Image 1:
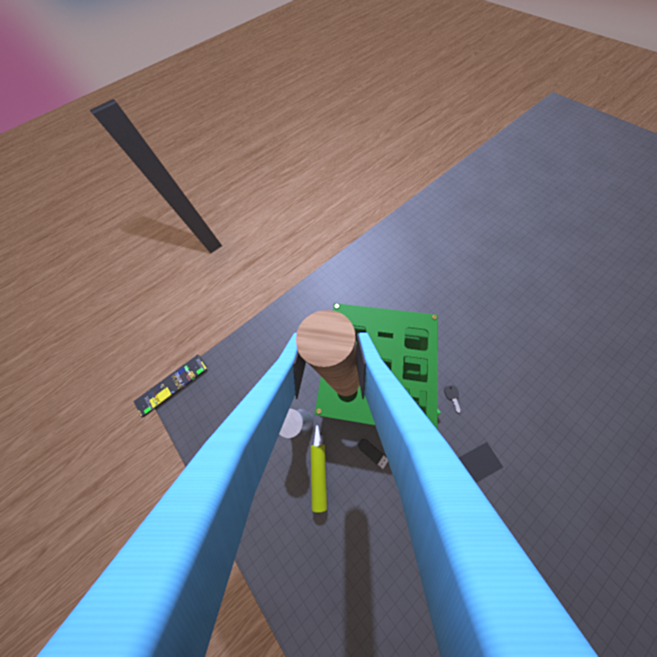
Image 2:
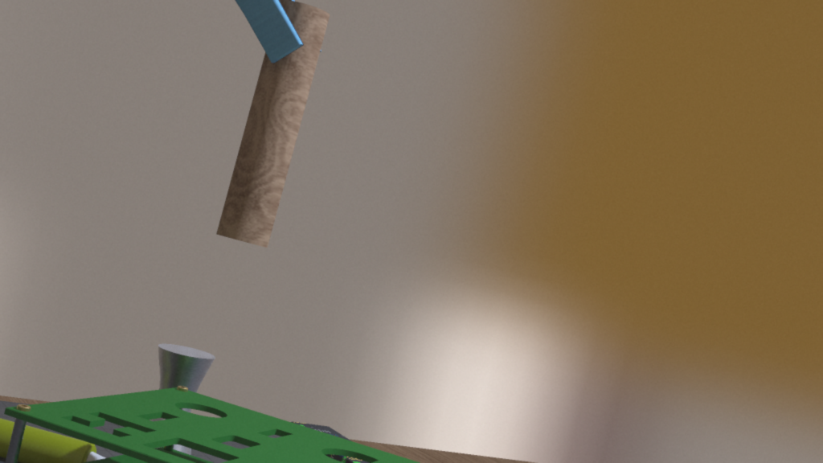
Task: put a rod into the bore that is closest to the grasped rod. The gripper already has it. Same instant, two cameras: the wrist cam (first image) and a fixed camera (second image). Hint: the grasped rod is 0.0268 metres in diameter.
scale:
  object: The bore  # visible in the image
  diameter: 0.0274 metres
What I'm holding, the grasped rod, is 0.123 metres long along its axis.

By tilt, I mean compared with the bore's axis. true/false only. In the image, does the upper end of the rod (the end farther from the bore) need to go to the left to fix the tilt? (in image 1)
false

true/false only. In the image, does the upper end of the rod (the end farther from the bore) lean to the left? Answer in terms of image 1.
true

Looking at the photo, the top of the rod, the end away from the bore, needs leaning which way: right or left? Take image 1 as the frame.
right
